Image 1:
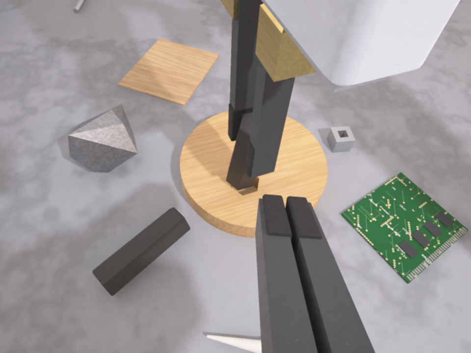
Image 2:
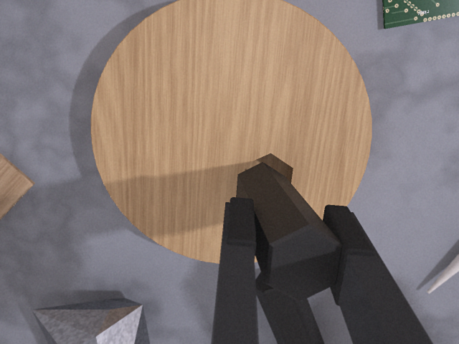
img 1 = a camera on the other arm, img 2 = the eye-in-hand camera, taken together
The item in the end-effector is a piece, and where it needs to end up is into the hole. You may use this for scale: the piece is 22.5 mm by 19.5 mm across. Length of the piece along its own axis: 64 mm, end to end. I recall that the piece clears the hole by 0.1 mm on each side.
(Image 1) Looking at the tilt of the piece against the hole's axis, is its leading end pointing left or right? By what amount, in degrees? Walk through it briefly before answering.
Leading end at [240, 177]
20 mm back along its center line: [244, 163]
If it were straight, that would be at [241, 161]
The difference has a component of 3.6 px right
At about 1.47 px/mm, that's 3.6 / 1.47 = 2.4 mm
Its back end leans asin(2.4 / 20) = 7° that way, so its leading end points left
Answer: left, 7°
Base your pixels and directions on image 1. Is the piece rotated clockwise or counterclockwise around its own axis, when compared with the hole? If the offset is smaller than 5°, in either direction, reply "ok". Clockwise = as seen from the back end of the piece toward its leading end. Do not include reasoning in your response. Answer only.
ok
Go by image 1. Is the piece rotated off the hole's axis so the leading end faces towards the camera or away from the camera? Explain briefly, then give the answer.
If it were straight, the piece would be seen about 34° from end-on
It's seen about 30° from end-on
Its back end leans 34 - 30 = 4° towards the camera, so its leading end points away from the camera
Answer: away
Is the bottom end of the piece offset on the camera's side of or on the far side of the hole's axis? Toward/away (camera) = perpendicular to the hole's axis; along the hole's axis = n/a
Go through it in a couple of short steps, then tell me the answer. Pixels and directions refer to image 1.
Image 1: leading end at [240, 177], hole at [245, 182]
Image 2: leading end at [259, 187], hole at [267, 179]
Let g be the gap along the axis, d the offset away from image 1's camera, and s the offset to the right in image 1
s ≈ -3.9 mm
In image 1 it looks 3.2 mm out along the axis: 0.55 g + 0.83 d + 0.01 s = 3.2
In image 2 it looks 3.0 mm out along the axis: 0.36 g - 0.61 d - 0.7 s = 3.0
Solving: g = 3.5 mm, d = 1.6 mm
Answer: far side
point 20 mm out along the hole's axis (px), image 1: [246, 166]
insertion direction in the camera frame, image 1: [-0.03, 0.58, 0.82]
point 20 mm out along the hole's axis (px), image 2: [271, 198]
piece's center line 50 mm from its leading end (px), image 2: [290, 241]
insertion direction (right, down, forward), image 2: [0.03, -0.33, 0.94]
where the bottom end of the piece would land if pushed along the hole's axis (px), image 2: [259, 184]
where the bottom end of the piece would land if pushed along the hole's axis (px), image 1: [239, 180]
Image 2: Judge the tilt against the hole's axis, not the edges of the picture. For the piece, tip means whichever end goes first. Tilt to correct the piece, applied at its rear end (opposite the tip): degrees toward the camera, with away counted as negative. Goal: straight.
-2°
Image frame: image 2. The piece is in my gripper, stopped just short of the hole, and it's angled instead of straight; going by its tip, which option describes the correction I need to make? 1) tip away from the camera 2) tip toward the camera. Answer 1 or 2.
2
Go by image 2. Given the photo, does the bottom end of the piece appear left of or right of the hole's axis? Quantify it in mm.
left, 3.8 mm
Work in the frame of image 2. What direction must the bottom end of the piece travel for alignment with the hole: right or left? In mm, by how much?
right, 3.8 mm
